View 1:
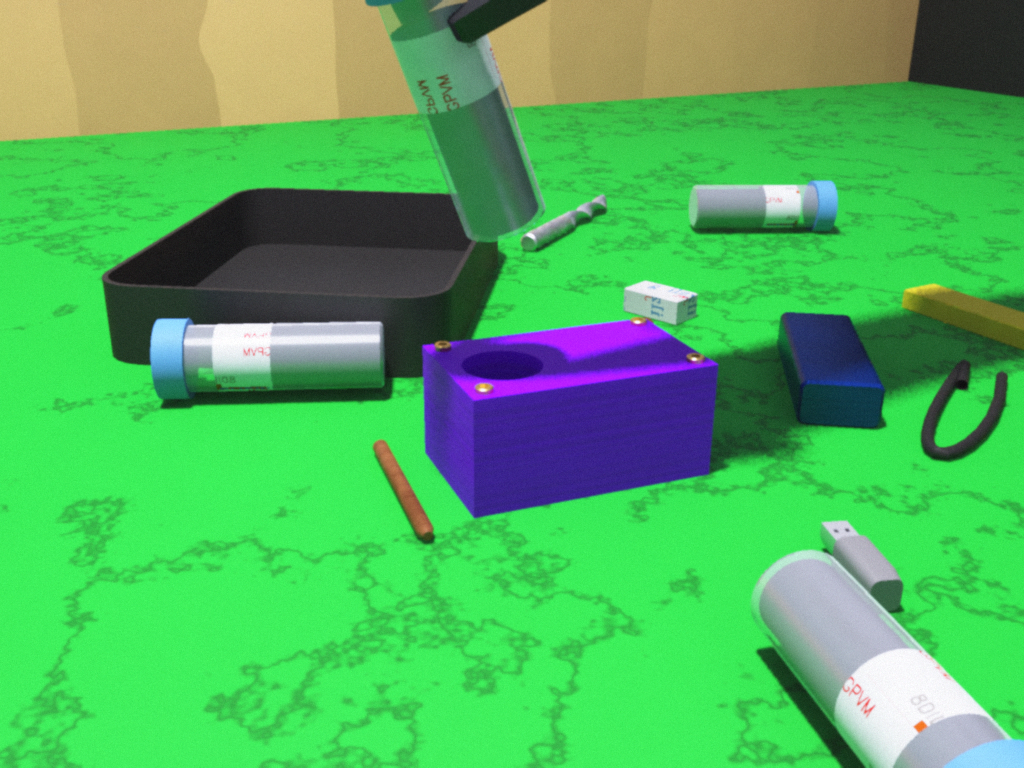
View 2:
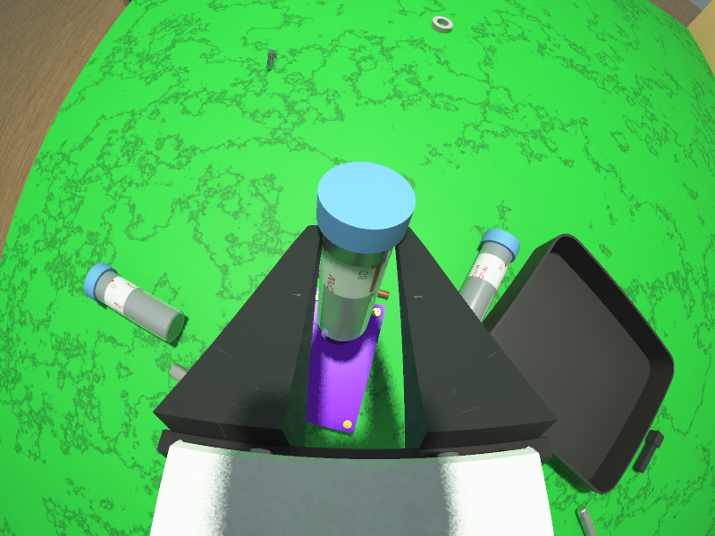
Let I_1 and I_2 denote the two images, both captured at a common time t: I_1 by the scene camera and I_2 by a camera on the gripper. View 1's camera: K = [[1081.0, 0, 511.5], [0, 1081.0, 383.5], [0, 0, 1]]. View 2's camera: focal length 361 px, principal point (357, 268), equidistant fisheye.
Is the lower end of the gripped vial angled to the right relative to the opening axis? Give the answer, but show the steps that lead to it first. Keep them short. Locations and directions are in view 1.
Lower end at (506, 222)
50 mm back along its center line: (451, 71)
If it were straight, that would be at (507, 56)
The difference has a component of 55.5 px to the left
At about 3.41 px/mm, that's 55.5 / 3.41 = 16.3 mm
Its back end leans asin(16.3 / 50) = 19° that way, so its lower end points to the right
Answer: yes
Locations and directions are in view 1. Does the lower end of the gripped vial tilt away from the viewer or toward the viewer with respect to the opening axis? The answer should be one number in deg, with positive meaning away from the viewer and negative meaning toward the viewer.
11
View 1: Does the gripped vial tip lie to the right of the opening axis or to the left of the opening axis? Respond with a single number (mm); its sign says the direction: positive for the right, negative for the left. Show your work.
Lower end at (506, 222), opening at (502, 365)
Gap along the axis ≈ 47.8 mm
Pushed straight in, it lands at (505, 364)
Its miss has a component of 2.8 px to the right
Scale that way ≈ 3.03 px/mm
Offset = 2.8 / 3.03 = 0.9 mm
Answer: 0.9
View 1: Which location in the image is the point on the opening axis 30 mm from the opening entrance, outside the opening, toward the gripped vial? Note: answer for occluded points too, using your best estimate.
(503, 277)
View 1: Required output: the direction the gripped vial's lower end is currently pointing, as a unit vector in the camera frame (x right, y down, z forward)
[0.32, 0.79, 0.52]
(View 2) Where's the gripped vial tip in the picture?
(342, 318)
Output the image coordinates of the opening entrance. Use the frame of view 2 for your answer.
(339, 324)
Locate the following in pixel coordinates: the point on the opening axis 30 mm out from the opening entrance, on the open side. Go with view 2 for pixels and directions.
(341, 319)
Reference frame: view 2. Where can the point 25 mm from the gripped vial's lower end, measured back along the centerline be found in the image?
(347, 293)
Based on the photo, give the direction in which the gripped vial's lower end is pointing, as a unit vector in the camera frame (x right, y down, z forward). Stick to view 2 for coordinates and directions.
[-0.12, 0.57, 0.81]
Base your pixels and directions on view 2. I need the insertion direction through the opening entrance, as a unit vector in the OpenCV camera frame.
[-0.08, 0.23, 0.97]
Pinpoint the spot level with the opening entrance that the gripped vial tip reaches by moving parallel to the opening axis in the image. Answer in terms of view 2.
(339, 325)
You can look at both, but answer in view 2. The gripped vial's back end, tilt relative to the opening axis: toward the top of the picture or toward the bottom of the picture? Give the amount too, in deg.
up, 22°
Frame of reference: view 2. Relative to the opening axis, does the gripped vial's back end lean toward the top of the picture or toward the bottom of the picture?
up
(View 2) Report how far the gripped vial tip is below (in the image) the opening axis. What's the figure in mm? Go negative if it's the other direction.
1.1
